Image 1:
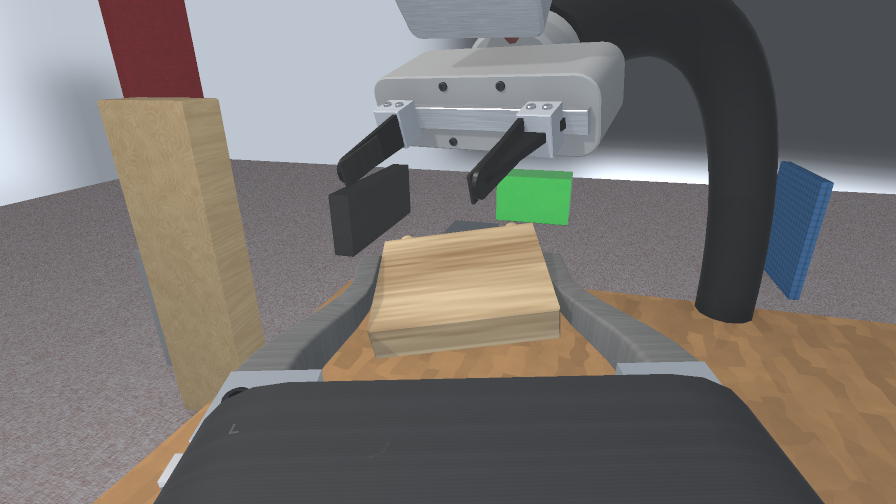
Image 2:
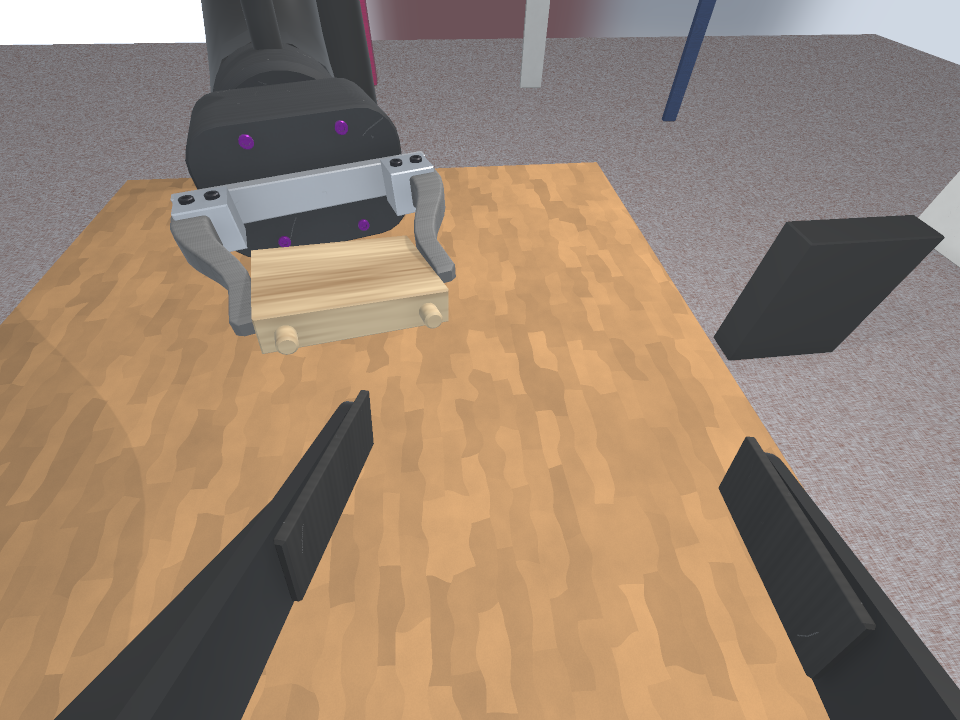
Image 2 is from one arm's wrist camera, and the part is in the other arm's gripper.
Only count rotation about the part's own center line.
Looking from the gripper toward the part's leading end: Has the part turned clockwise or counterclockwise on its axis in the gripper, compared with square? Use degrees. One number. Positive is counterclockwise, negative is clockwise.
+7
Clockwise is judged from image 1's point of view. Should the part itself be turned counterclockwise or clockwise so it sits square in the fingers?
clockwise
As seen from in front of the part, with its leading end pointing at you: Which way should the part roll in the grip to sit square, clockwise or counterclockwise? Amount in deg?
7° counterclockwise
